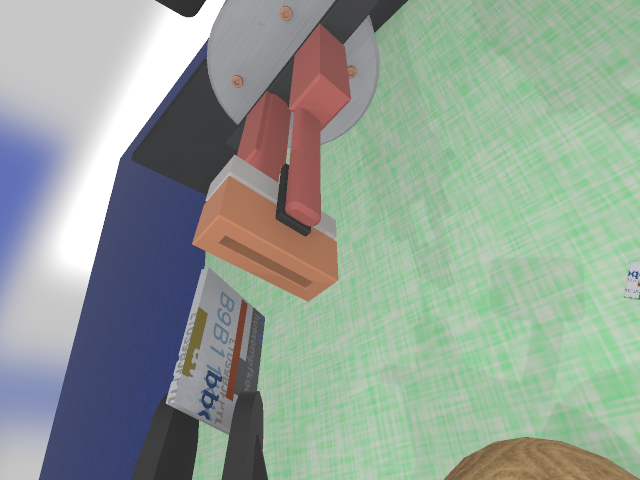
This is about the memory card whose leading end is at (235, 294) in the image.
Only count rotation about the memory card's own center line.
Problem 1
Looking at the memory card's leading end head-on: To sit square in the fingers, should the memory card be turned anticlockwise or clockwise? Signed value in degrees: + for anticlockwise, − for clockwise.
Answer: 27.8
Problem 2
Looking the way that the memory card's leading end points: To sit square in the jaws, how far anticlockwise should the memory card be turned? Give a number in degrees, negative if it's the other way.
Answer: -27.8
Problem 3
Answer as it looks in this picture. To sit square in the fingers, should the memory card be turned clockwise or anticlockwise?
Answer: clockwise
